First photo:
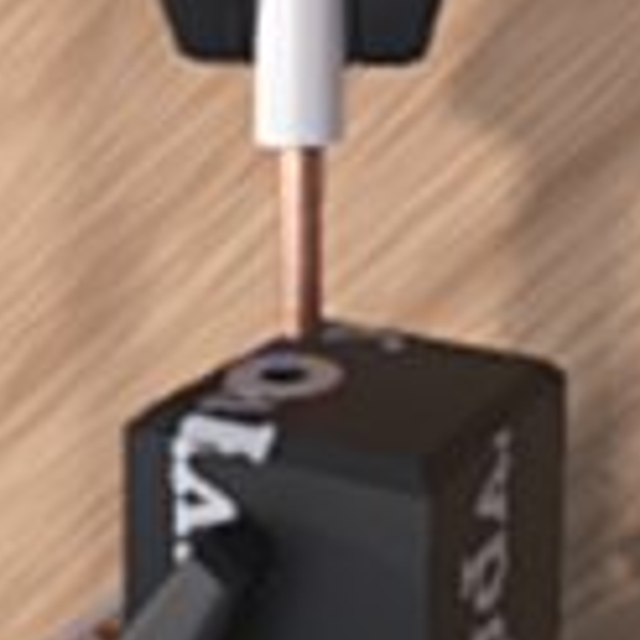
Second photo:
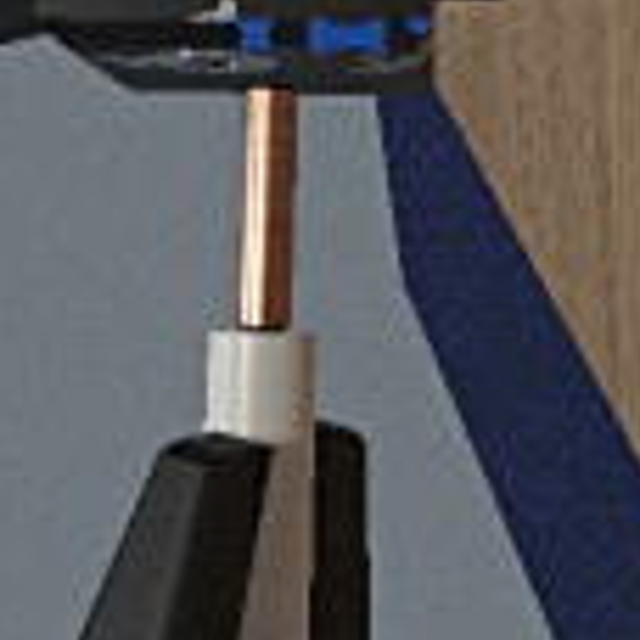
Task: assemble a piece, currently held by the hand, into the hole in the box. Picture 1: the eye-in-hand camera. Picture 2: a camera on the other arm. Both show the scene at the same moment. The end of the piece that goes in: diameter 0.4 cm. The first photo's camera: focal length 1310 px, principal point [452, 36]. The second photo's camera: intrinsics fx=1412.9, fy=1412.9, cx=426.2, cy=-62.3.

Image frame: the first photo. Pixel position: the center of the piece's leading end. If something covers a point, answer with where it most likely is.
[300, 335]

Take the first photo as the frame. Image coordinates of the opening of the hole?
[283, 375]

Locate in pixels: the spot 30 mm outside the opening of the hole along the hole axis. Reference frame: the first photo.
[285, 30]

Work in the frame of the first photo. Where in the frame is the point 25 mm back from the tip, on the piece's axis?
[302, 59]

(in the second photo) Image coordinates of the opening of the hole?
[215, 61]

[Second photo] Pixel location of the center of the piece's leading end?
[272, 85]

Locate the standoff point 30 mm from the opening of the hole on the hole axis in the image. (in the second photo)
[195, 476]

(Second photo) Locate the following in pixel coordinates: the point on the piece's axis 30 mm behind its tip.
[257, 509]

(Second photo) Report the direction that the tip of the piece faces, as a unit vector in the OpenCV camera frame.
[0.01, -0.97, 0.24]

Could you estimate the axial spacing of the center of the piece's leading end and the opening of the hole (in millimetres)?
2 mm

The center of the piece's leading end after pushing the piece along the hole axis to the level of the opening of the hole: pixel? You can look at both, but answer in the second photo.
[273, 59]

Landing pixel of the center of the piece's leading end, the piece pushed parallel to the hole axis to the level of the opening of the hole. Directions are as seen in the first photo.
[300, 356]

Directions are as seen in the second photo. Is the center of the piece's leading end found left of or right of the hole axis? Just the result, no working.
right

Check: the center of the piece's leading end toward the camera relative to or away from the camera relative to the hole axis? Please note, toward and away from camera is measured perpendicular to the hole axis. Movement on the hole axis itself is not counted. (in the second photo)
toward

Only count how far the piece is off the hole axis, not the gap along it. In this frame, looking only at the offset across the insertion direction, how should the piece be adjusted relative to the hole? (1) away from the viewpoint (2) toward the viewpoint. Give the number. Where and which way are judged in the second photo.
1
